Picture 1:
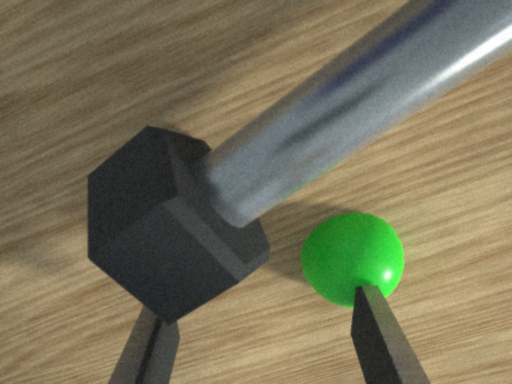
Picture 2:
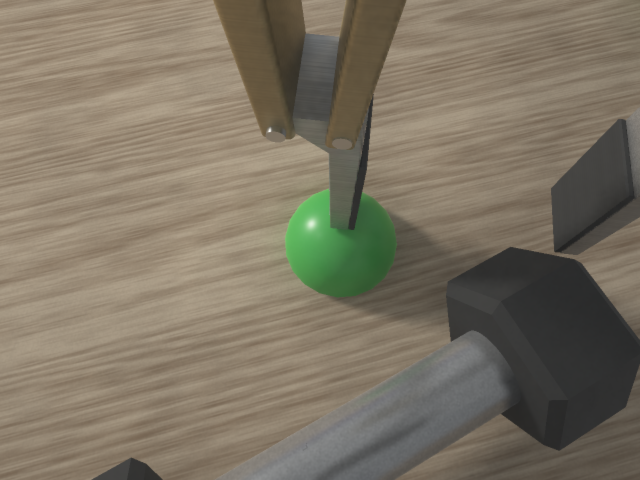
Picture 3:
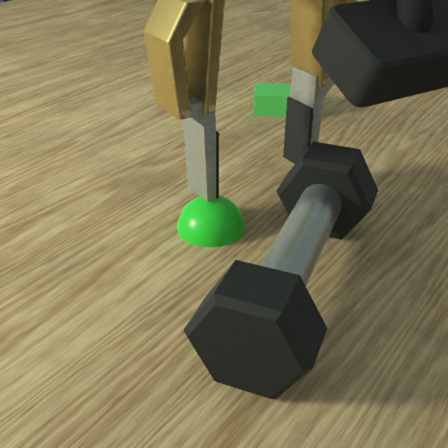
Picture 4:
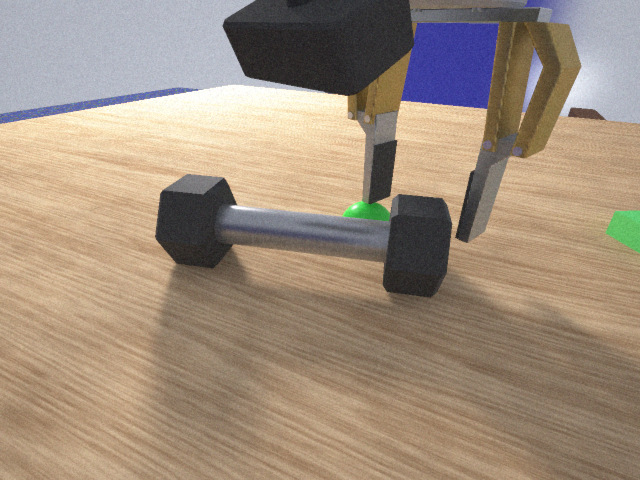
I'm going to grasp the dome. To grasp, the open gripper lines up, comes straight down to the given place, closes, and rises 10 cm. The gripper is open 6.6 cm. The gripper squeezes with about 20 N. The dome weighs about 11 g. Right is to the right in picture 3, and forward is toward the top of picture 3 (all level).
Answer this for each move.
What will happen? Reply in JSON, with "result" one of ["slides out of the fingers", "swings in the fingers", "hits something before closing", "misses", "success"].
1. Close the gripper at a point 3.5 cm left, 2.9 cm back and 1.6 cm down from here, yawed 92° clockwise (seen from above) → {"result": "success"}
